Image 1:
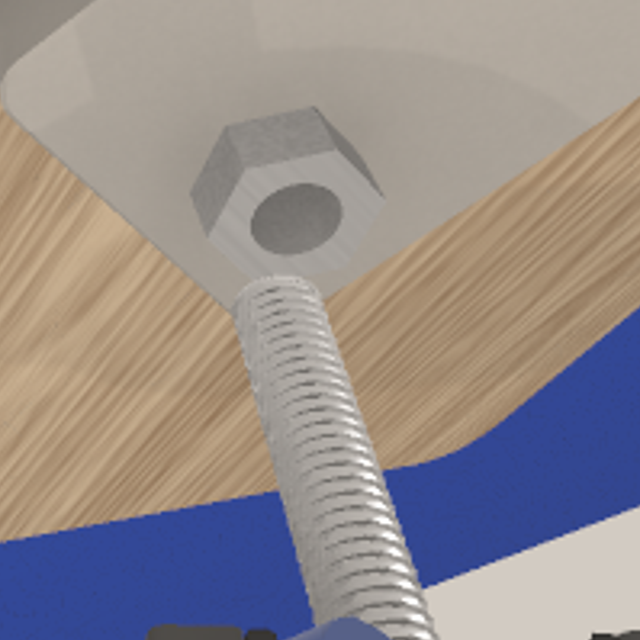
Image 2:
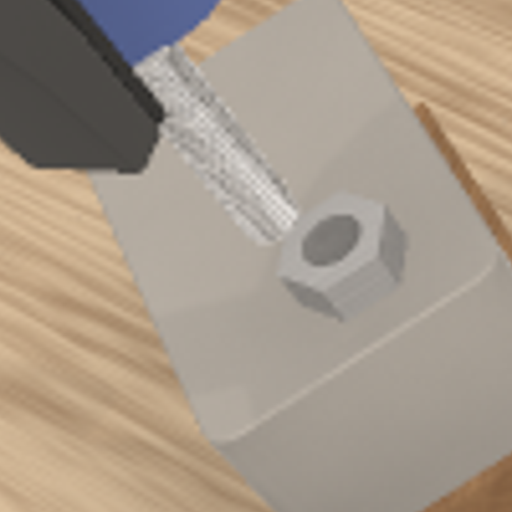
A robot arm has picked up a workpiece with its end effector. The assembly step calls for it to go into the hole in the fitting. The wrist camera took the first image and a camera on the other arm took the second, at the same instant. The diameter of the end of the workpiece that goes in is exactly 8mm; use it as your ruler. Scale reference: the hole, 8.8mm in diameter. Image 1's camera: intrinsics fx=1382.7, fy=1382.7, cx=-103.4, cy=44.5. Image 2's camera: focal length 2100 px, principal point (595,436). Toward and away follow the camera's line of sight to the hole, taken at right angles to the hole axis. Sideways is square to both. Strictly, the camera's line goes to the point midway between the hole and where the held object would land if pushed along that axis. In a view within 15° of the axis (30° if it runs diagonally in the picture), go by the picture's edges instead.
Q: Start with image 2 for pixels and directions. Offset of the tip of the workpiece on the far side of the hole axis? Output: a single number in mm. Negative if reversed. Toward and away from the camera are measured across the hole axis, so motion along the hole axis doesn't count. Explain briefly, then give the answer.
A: Image 2: leading end at (272,219), hole at (331,240)
Image 1: leading end at (275,303), hole at (296,220)
Let g be the gap along the axis, d the offset away from image 2's camera, and s the offset to the right in image 2
s ≈ -4.4 mm
In image 2 it looks 6.5 mm out along the axis: 0.75 g + 0.66 d + 0.01 s = 6.5
In image 1 it looks -4.7 mm across the axis (right is positive): 0.93 d + 0.36 s = -4.7
Solving: g = 11.7 mm, d = -3.4 mm
Answer: -3.4
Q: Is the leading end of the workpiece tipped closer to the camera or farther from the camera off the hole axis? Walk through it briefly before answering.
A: Leading end at (272,219)
30 mm back along its center line: (158,72)
If it were straight, that would be at (150,61)
The difference has a component of 12.6 px closer to the camera
At about 5.06 px/mm, that's 12.6 / 5.06 = 2.5 mm
Its tail end leans asin(2.5 / 30) = 5° that way, so its leading end points farther from the camera
Answer: farther
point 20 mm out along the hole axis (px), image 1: (369,375)
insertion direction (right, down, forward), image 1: [-0.06, -0.54, 0.84]
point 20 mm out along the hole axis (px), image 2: (258,143)
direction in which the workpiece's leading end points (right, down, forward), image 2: [0.32, 0.49, 0.81]
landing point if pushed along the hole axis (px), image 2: (314,273)
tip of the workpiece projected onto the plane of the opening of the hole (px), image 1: (239,218)
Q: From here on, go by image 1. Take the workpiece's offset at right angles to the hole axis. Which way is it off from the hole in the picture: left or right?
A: Left
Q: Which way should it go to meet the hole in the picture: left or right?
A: Right
